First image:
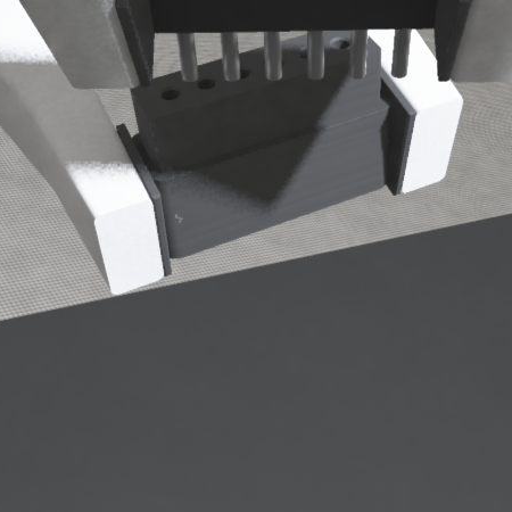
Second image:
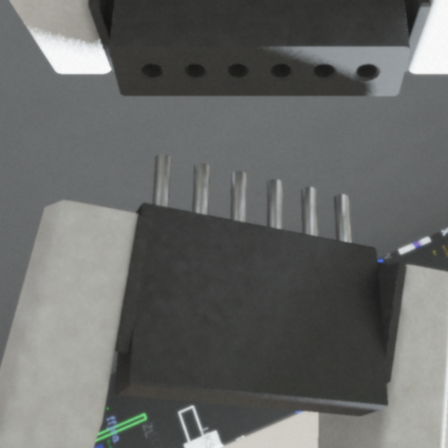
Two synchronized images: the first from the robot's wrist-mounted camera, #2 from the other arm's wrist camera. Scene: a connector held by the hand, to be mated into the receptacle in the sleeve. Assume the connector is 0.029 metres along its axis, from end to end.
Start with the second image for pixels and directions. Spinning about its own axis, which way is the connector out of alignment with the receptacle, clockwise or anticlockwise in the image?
It's out clockwise.

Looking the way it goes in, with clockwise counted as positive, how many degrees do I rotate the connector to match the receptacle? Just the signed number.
-25

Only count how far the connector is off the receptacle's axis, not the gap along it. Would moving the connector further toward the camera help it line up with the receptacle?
Yes

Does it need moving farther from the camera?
No.

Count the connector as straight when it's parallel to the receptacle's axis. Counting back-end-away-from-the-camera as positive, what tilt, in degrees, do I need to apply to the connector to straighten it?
-3 degrees

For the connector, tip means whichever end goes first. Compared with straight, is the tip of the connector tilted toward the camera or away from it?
The tip is tilted 3° toward the camera.

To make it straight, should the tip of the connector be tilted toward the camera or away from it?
The tip should be tilted 3° away from the camera.
